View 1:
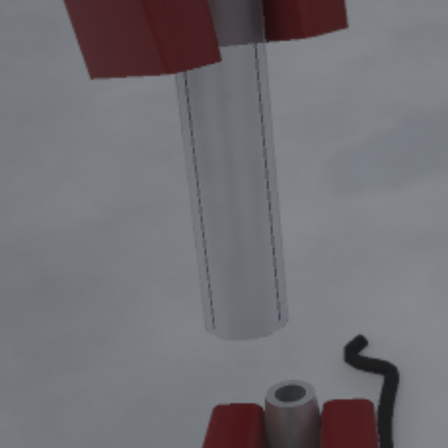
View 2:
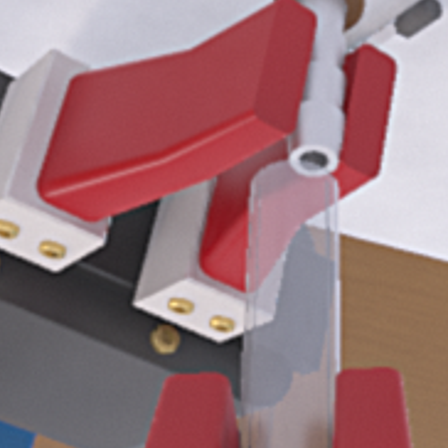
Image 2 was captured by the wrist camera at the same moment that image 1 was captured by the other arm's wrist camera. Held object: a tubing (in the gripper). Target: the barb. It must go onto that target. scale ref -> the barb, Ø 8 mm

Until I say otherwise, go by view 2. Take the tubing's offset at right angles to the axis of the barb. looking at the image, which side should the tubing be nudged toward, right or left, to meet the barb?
right

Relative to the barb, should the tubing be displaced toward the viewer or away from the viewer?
Away from the viewer

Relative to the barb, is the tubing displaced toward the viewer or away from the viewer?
Toward the viewer
